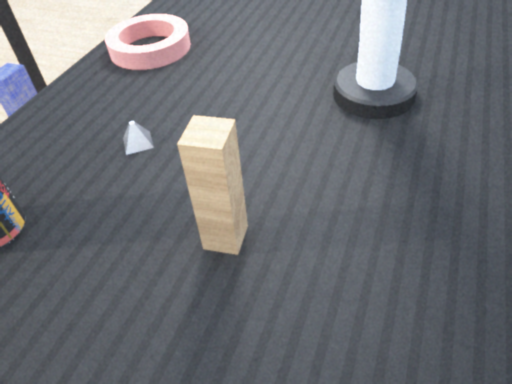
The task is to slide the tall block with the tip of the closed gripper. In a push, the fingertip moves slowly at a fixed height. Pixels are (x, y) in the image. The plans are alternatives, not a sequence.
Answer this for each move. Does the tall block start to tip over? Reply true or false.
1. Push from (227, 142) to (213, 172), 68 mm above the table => true
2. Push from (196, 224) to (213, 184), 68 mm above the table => true
